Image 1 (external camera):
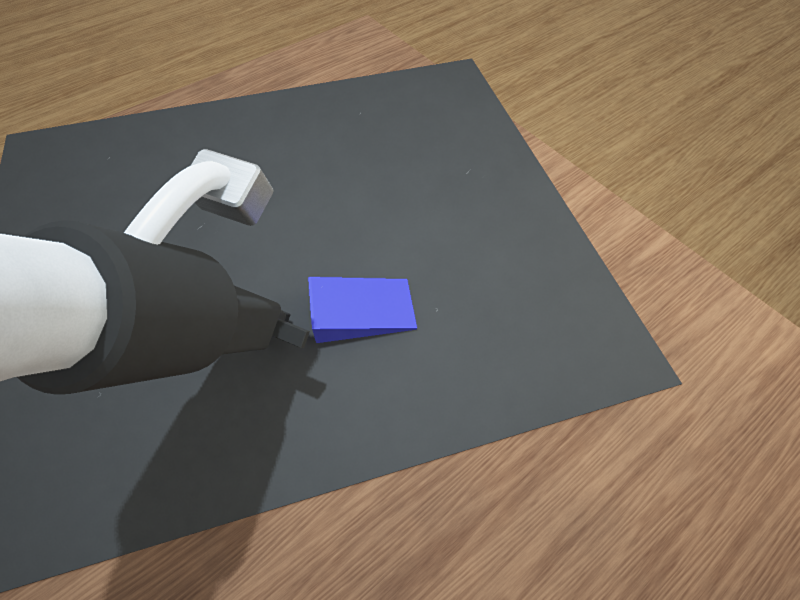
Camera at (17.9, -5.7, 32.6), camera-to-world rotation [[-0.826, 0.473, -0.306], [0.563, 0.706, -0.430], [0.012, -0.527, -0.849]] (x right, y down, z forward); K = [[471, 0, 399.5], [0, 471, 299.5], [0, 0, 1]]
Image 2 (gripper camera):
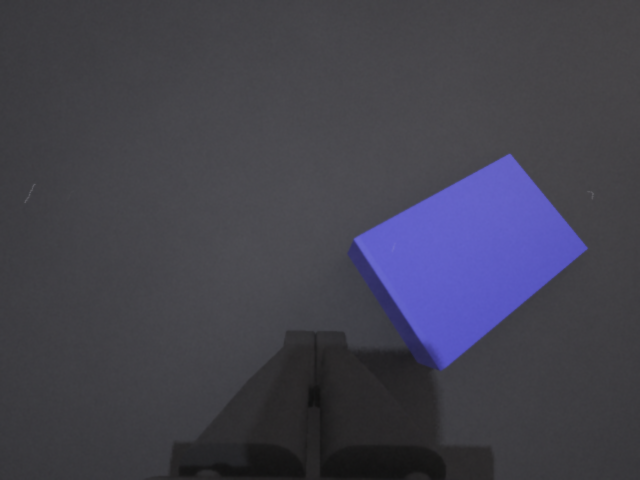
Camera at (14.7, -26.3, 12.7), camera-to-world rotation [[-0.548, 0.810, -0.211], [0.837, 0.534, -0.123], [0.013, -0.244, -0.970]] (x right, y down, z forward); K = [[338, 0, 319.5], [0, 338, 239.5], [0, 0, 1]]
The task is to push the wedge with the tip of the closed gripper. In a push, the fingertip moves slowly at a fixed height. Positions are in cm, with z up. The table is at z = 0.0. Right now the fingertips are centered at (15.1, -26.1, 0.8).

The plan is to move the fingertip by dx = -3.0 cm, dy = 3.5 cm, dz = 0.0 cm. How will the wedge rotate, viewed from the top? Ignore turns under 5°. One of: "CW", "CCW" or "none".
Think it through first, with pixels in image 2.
The push goes from (315, 339) to (447, 323).
In image 2, it goes mostly right.
The center of mass is at (452, 261).
The push's line passes below the center of mass.
Pushing right, below the center of mass, turns it counterclockwise.
Answer: CCW
